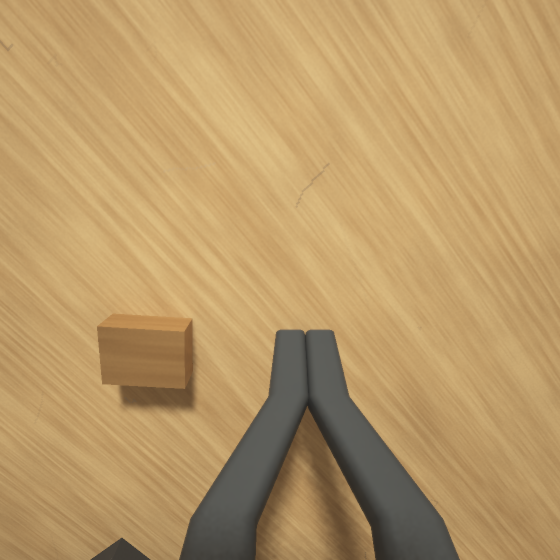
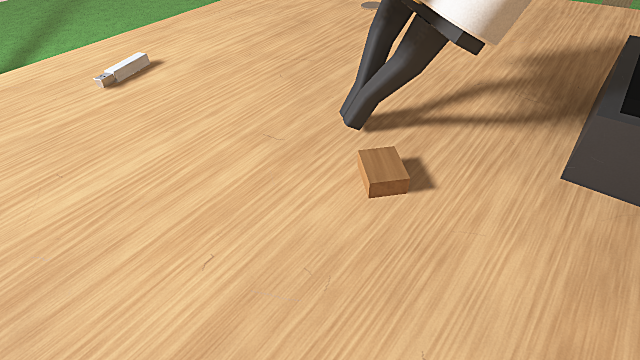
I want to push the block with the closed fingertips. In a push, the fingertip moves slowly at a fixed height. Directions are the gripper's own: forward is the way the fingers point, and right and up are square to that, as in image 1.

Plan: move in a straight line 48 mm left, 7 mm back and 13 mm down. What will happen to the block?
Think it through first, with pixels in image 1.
The push goes from [304, 339] to [162, 379].
In image 1, it goes mostly left.
The center of mass is at [148, 350].
The push's line passes below the center of mass.
Pushing left, below the center of mass, turns it clockwise.
Answer: It slides, and turns clockwise by about 50° (seen from above).
